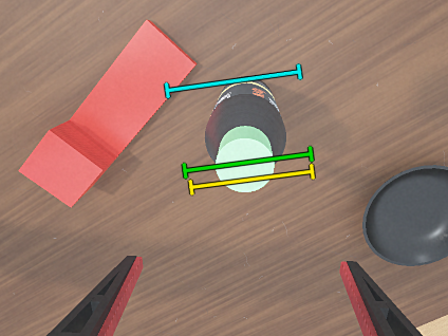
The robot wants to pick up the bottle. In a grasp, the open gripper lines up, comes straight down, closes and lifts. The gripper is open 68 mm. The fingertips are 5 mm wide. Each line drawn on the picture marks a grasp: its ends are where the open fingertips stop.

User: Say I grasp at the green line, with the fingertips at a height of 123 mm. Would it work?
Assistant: Yes
